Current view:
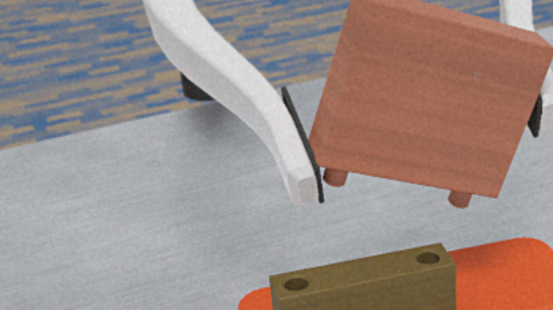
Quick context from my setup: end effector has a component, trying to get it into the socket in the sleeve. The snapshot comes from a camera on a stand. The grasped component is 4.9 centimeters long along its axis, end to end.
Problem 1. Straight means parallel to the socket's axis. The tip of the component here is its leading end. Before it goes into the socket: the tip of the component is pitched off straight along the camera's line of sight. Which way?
Toward the lens
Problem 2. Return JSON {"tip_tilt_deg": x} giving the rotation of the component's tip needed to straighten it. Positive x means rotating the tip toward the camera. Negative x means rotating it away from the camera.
{"tip_tilt_deg": -6}
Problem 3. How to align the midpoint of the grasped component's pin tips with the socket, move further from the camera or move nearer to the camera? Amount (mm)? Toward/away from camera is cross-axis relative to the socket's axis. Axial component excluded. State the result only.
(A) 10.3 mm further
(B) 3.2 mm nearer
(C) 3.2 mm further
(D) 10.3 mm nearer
D
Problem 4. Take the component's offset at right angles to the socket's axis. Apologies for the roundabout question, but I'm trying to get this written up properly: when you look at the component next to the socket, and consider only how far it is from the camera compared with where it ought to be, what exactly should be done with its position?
Move it closer to the camera
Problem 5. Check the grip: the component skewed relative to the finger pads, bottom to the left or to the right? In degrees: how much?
29 degrees left
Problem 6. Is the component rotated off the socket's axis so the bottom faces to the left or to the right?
left
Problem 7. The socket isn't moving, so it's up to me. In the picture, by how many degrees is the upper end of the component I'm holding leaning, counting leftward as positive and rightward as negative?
-20°
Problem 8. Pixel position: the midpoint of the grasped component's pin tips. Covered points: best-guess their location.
[396, 193]
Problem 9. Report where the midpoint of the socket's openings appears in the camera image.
[363, 269]
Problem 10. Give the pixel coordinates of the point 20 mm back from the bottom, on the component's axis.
[421, 125]
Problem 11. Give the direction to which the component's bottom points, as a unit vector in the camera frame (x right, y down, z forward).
[-0.35, 0.83, 0.44]
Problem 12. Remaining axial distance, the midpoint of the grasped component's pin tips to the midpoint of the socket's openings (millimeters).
16.5 mm
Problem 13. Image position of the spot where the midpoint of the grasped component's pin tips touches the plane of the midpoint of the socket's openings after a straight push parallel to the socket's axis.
[398, 246]
